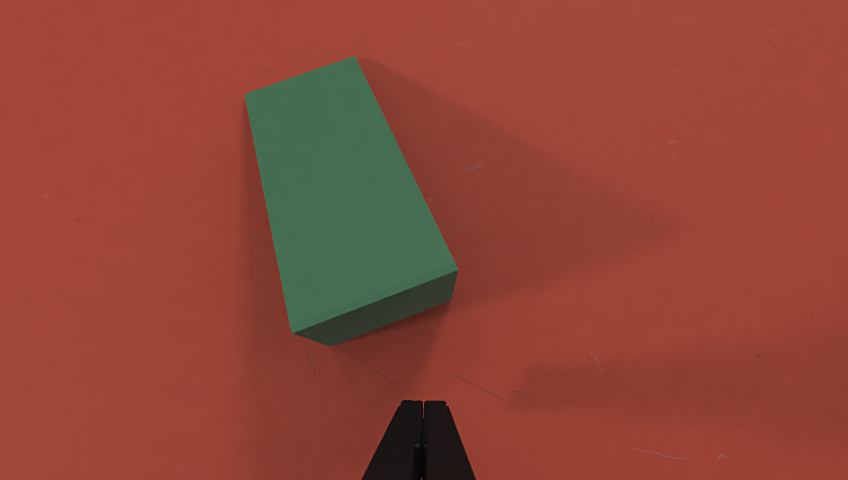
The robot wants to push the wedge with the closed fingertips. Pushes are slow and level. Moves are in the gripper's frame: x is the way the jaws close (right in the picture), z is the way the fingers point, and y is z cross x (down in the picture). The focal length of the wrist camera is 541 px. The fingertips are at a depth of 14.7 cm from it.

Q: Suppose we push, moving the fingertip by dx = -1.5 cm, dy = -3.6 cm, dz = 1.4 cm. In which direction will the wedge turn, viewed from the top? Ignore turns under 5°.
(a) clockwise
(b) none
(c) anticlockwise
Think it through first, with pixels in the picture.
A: The push goes from (423, 422) to (371, 280).
In the picture, it goes mostly up.
The center of mass is at (350, 215). Projected to the push's height, it's at (347, 210).
The push's line passes through the center of mass.
Pushing up, through the center of mass, slides it with almost no turn.
Answer: b

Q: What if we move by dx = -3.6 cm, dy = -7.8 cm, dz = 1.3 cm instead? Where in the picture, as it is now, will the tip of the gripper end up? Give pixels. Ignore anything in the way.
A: (294, 133)

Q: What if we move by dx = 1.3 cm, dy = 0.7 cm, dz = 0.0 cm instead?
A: (473, 445)

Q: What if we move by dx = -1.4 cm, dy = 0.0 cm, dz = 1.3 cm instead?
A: (378, 402)
